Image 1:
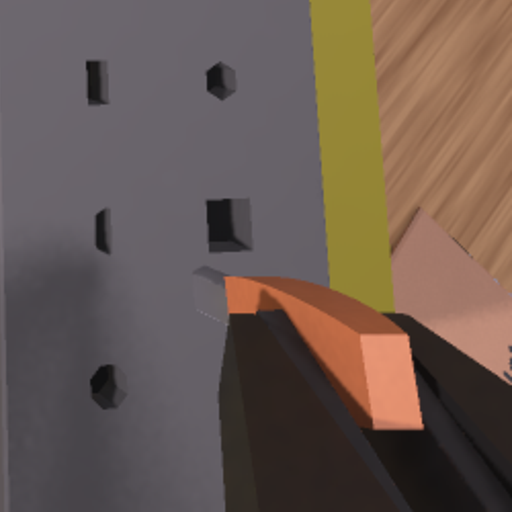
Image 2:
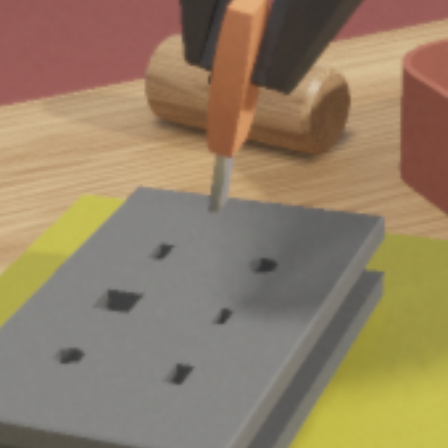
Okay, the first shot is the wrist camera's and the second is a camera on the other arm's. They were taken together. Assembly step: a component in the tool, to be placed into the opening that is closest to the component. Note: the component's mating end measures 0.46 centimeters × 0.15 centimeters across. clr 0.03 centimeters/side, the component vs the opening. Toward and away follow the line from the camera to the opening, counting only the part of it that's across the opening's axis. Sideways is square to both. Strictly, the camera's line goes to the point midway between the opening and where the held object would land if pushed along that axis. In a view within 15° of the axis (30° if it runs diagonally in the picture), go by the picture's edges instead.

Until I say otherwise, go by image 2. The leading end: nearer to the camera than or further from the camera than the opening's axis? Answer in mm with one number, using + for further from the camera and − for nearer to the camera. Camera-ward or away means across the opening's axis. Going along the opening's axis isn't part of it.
1.1
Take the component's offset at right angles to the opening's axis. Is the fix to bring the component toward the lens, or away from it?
Toward the lens, 1.1 mm.
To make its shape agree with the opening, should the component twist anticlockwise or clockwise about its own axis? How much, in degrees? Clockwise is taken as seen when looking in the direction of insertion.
0°
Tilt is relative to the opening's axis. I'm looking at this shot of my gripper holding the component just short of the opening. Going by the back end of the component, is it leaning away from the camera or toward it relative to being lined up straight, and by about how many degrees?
Toward the camera, 12°
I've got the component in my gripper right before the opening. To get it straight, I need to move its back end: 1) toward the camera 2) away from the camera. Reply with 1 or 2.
2
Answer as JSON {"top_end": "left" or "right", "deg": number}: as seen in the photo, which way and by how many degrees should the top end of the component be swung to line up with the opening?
{"top_end": "left", "deg": 9}
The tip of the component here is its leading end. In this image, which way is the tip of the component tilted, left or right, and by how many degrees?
Left, 9 degrees
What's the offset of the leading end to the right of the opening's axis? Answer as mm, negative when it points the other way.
0.1
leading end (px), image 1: (200, 290)
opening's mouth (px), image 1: (103, 231)
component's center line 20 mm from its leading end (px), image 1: (305, 340)
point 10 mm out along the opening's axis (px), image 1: (155, 257)
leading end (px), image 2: (218, 204)
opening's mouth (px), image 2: (222, 316)
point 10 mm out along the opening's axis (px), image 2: (219, 253)
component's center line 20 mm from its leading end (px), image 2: (236, 80)
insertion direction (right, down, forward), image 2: [0.06, 0.85, 0.53]
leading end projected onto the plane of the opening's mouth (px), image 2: (223, 313)
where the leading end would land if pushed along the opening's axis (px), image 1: (106, 240)
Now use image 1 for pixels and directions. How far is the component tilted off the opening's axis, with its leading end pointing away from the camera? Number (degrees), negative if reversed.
15
